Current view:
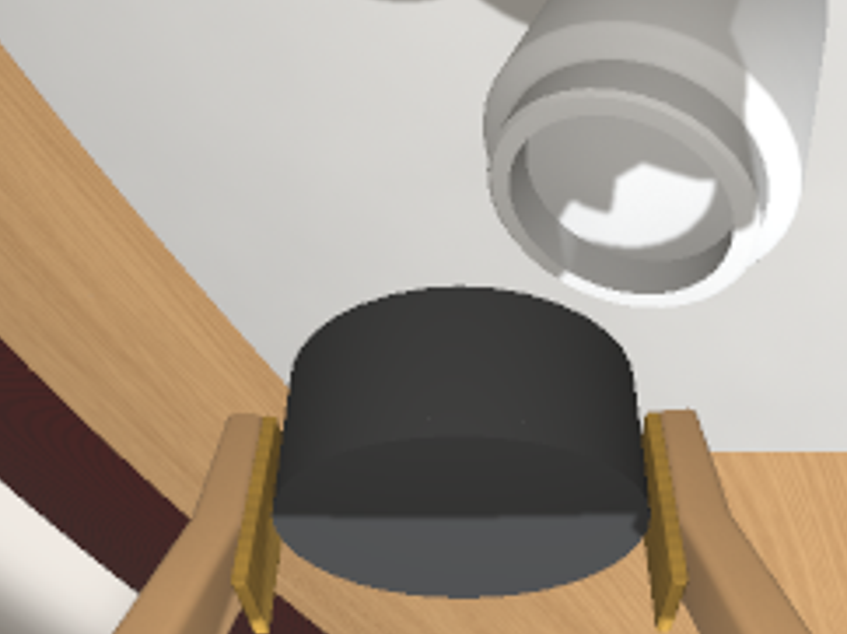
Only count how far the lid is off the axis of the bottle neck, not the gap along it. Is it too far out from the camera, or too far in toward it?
Too far out from the camera, 15.1 mm.

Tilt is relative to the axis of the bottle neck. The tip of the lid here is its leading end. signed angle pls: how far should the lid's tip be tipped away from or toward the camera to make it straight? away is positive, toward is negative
-5°

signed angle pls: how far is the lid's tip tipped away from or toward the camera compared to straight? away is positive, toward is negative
+5°

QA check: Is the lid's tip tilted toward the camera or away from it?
The tip is tilted 5° away from the camera.

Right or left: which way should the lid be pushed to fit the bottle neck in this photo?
It should be pushed to the right.

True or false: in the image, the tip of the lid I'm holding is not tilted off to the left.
False
